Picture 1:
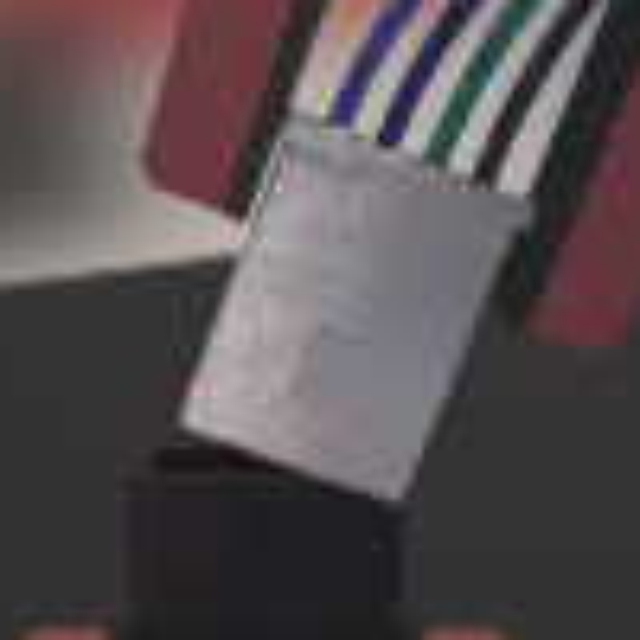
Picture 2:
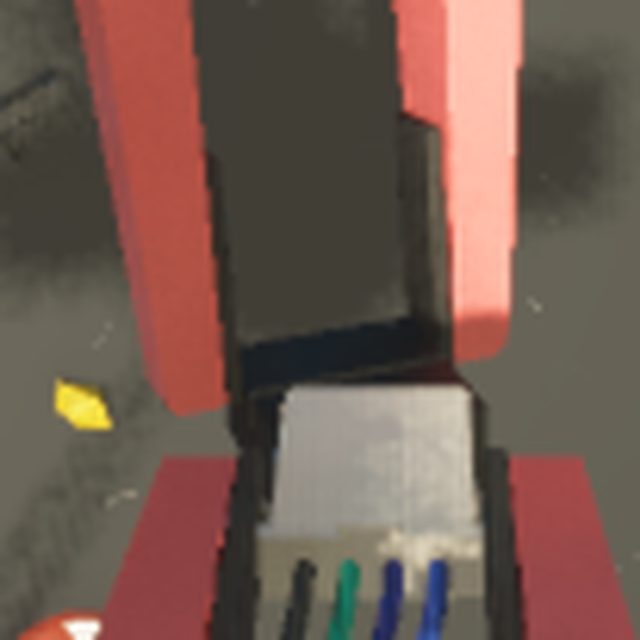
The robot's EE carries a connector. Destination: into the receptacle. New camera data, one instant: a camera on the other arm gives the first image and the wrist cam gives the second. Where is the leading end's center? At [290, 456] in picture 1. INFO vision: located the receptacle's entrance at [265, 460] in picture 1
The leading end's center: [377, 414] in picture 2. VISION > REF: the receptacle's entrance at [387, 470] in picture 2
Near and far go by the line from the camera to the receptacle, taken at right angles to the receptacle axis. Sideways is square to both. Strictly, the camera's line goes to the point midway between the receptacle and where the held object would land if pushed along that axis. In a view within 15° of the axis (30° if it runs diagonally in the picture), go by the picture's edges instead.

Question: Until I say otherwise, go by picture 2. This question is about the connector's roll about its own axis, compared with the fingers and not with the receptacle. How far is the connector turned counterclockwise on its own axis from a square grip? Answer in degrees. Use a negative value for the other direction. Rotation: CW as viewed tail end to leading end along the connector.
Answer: 0

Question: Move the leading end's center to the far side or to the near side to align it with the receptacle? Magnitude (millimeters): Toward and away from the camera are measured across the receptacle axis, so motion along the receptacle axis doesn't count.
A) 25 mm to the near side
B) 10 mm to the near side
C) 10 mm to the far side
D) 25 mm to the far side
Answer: C

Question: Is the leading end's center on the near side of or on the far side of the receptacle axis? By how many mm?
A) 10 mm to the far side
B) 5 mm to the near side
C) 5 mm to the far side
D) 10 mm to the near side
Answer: D

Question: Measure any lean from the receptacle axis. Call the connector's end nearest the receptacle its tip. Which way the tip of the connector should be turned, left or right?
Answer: It should be turned to the left.

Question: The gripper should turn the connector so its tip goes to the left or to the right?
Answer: So the tip goes to the left.
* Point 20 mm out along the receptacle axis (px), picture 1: [264, 245]
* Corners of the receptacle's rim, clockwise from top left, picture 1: [159, 448], [373, 448], [376, 472], [153, 472]
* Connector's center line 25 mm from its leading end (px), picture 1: [399, 181]
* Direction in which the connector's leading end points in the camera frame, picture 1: [-0.36, 0.89, 0.28]
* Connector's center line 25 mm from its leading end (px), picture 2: [372, 553]
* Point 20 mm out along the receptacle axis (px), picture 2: [453, 567]
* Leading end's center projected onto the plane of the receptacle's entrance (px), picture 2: [366, 399]
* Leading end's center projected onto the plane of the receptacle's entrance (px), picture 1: [290, 496]
